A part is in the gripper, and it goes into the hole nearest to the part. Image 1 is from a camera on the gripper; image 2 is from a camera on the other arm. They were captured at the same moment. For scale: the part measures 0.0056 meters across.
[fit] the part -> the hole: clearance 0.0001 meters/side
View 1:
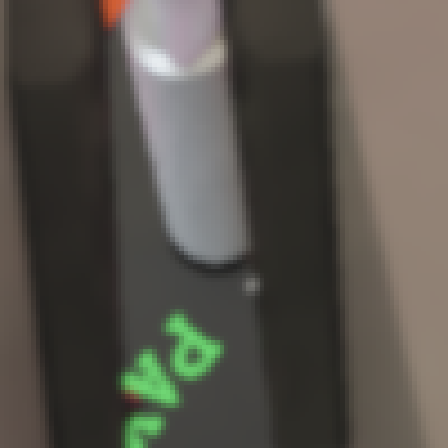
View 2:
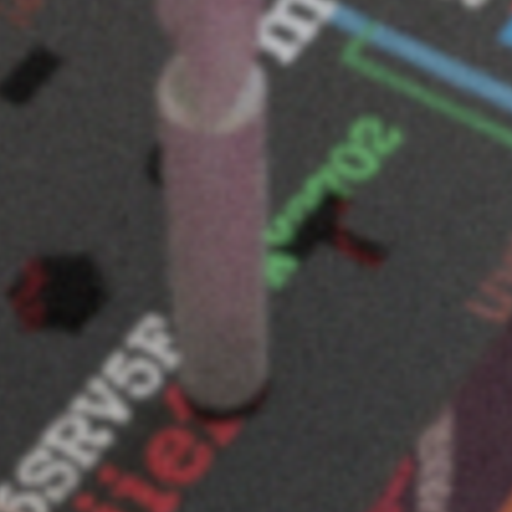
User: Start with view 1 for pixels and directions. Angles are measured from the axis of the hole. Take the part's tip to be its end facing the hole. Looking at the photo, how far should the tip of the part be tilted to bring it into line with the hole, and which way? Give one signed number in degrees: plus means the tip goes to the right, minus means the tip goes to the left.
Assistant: -2°
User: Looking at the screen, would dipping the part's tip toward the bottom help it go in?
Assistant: No
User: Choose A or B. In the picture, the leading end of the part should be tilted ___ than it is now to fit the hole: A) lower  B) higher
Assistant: B
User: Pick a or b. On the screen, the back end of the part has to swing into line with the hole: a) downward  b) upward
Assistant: a
